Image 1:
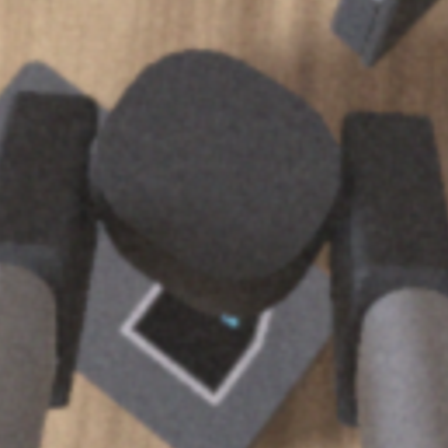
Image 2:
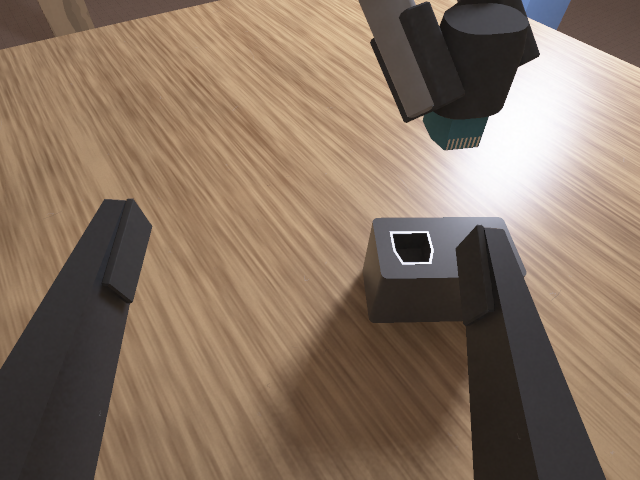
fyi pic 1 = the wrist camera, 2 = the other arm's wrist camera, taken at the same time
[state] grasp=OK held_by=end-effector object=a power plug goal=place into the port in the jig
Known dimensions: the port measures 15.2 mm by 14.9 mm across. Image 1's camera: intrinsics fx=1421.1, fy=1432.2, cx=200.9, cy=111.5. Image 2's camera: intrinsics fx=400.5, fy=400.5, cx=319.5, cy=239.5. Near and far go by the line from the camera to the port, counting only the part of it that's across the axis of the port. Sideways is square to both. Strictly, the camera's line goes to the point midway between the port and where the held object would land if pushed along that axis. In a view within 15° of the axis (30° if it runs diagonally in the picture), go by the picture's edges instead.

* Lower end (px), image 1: (214, 225)
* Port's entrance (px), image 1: (205, 318)
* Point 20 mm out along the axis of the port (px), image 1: (198, 298)
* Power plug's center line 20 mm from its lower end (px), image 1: (216, 189)
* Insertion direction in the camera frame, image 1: [0.05, 0.26, 0.96]
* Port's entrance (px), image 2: (412, 247)
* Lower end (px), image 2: (452, 133)
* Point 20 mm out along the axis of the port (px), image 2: (424, 215)
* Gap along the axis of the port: 59 mm
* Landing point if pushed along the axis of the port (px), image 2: (410, 254)
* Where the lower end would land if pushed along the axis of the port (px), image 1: (230, 305)

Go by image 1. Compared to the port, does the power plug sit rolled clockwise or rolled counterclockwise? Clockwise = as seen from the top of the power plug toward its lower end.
Counterclockwise

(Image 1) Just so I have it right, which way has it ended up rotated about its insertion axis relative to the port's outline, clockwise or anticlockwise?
Anticlockwise

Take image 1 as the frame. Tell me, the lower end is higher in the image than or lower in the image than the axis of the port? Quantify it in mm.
2 mm higher

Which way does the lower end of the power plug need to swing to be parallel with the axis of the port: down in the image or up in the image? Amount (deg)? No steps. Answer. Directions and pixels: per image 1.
2.1° down

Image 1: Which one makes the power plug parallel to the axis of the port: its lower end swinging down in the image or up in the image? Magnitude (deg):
2.1° down
